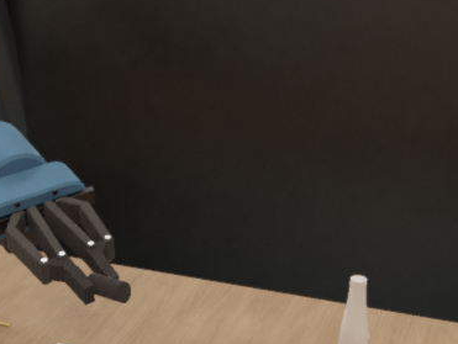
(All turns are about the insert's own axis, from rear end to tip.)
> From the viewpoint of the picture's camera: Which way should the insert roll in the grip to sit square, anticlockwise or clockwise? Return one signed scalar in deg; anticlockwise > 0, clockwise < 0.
18
